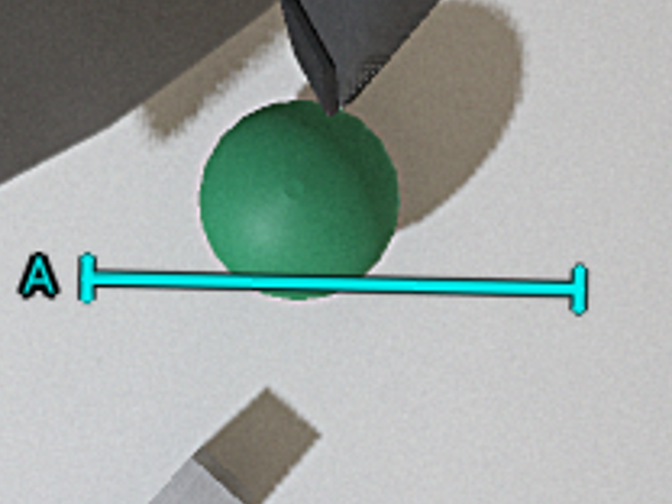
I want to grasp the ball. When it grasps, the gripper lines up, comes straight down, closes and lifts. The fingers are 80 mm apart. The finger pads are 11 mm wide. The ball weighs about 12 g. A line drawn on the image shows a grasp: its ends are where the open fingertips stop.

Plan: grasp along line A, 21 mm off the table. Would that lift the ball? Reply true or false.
false
